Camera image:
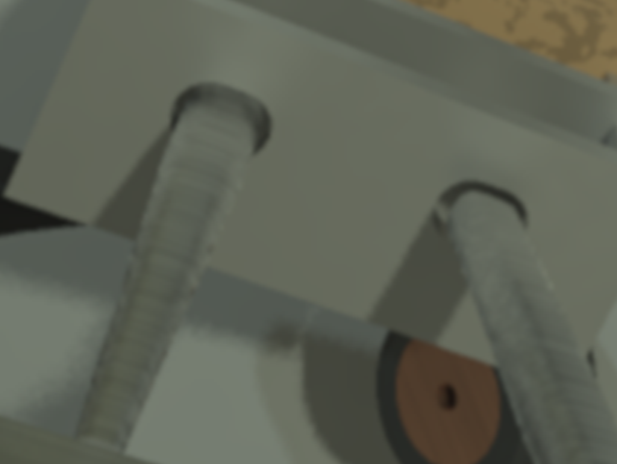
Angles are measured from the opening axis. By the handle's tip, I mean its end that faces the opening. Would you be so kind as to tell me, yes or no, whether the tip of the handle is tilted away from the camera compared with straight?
Yes
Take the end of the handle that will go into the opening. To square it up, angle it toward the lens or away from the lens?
Toward the lens
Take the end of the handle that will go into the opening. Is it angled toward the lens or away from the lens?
Away from the lens
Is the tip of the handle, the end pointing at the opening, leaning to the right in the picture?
No
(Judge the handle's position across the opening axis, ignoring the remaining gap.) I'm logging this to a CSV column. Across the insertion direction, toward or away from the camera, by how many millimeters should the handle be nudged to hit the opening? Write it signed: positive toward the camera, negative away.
-2
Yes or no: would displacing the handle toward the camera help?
No
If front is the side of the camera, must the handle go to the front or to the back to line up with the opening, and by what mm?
To the back, 2 mm.
